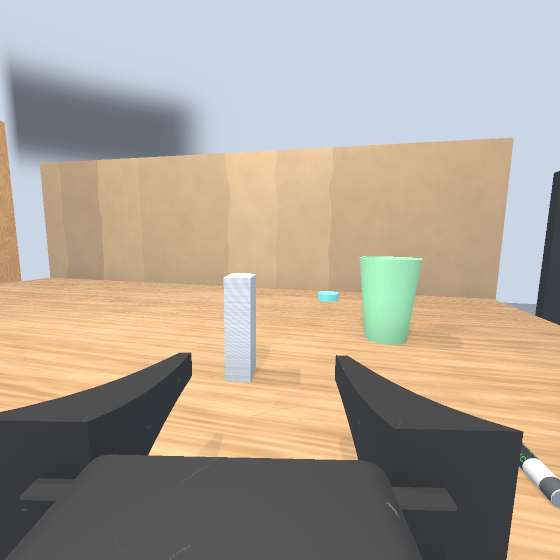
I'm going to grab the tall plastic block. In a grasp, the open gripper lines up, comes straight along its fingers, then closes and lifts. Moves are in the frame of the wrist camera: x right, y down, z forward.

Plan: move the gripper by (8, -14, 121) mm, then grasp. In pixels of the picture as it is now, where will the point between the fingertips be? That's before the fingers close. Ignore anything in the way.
(279, 312)

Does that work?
No

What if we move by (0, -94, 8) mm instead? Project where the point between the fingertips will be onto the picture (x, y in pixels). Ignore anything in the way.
(264, 184)
